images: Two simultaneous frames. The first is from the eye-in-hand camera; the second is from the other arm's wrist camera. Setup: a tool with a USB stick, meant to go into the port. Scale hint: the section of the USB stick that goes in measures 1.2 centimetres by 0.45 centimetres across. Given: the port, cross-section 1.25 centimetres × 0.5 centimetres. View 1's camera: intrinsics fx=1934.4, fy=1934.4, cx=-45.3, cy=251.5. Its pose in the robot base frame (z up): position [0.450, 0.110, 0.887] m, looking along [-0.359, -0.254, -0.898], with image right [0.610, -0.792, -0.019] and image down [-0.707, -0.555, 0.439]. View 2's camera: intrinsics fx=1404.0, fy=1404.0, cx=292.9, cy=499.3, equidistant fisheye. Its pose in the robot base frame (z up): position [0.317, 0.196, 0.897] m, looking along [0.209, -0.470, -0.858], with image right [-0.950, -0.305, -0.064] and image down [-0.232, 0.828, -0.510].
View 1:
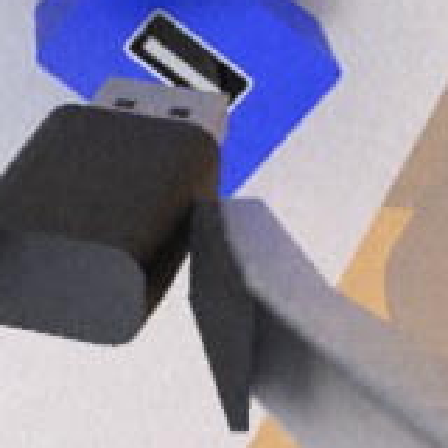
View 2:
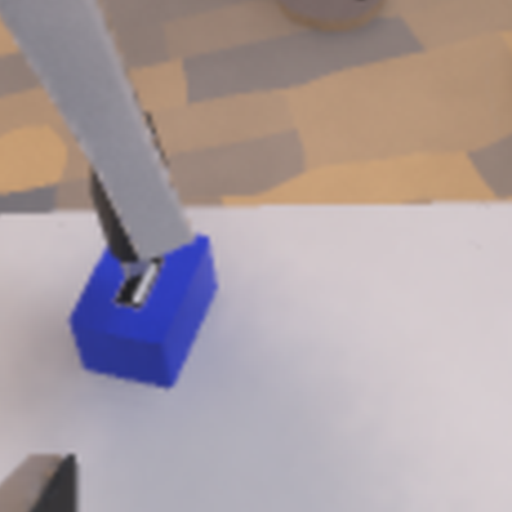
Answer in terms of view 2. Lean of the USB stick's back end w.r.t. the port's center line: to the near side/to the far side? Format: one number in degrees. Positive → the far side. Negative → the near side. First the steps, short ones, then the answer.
Tip at (127, 245)
10 mm back along its center line: (128, 222)
If it were straight, that would be at (118, 207)
The difference has a component of 14.1 px to the near side
At about 4.24 px/mm, that's 14.1 / 4.24 = 3.3 mm
Its back end leans asin(3.3 / 10) = 19° that way, so its tip points to the far side
Final answer: -19

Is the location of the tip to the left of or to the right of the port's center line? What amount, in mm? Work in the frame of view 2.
Left, 0.7 mm

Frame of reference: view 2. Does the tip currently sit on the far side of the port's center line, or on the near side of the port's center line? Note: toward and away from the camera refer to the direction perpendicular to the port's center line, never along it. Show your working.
View 2: tip at (127, 245), port at (140, 279)
View 1: tip at (167, 105), port at (188, 65)
Let g be the gap along the axis, d the offset away from view 2's camera, and s the offset to the right in view 2
s ≈ -0.7 mm
In view 2 it looks 6.3 mm out along the axis: 0.65 g + 0.76 d = 6.3
In view 1 it looks -2.9 mm across the axis (right is positive): 0.93 d - 0.37 s = -2.9
Solving: g = 13.7 mm, d = -3.4 mm
Final answer: Near side

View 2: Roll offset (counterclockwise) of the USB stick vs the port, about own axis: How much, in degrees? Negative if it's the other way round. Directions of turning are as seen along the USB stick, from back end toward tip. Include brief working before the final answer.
Across its tip, its midline runs from (115, 248) to (140, 242)
Matched to the port, that would run from (115, 241) to (139, 249)
So it's rolled about 37° counterclockwise
Final answer: 37

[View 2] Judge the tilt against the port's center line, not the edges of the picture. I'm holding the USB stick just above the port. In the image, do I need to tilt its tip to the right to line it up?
Yes

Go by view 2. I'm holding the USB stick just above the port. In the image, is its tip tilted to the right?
No
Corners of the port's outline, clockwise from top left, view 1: (158, 11), (251, 82), (219, 118), (126, 48)
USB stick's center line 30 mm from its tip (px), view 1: (70, 251)
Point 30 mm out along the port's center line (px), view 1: (219, 184)
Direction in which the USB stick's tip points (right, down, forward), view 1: [0.36, -0.47, 0.81]
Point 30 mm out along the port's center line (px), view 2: (113, 166)
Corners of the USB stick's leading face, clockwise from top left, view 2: (106, 219), (130, 212), (150, 272), (125, 279)
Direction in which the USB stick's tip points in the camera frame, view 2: [-0.12, 0.23, 0.97]
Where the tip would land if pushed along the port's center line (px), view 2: (139, 294)
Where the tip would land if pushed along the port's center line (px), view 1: (156, 55)

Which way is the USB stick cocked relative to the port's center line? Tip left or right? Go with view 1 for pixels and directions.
Right

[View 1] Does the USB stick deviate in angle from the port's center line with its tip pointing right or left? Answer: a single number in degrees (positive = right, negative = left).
20

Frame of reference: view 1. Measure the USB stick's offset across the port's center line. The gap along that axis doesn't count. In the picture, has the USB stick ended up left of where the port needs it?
Yes

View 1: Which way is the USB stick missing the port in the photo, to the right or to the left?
It's missing it to the left.
